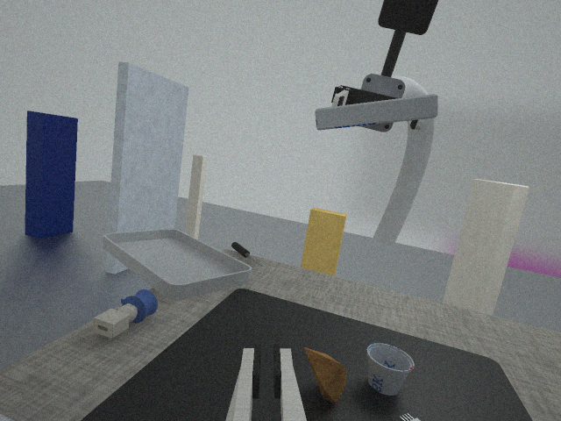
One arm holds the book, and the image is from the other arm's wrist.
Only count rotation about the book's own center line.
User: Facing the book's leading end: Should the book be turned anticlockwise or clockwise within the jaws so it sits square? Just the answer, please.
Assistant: Clockwise
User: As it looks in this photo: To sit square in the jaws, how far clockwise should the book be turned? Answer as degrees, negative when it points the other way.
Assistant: 19.9
